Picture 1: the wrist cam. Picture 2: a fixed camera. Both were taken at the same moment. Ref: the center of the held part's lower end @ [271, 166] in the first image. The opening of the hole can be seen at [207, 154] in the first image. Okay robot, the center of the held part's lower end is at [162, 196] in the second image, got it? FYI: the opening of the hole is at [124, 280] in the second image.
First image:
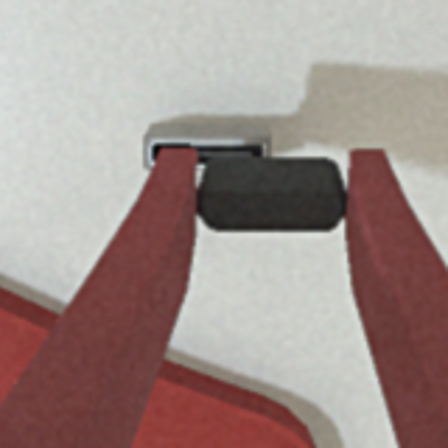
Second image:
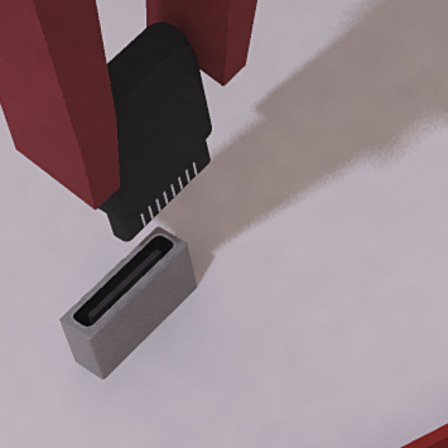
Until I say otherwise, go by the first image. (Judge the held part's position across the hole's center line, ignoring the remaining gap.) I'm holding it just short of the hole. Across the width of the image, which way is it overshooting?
To the right.
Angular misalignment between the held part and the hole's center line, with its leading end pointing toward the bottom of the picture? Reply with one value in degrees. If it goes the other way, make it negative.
0
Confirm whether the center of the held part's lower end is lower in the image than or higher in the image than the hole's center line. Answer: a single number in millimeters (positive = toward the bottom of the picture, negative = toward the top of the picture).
0.1
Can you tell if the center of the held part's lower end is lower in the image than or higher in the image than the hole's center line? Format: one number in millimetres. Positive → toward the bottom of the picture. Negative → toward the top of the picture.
0.1
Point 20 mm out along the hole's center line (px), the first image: [204, 176]
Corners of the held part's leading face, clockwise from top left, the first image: [212, 156], [331, 156], [330, 176], [212, 175]
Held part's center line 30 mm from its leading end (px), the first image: [271, 206]
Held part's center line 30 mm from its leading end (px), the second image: [131, 83]
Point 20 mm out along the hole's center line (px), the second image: [104, 212]
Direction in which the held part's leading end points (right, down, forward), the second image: [0.10, 0.50, 0.86]
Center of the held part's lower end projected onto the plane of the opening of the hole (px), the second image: [171, 235]
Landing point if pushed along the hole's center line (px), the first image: [269, 154]
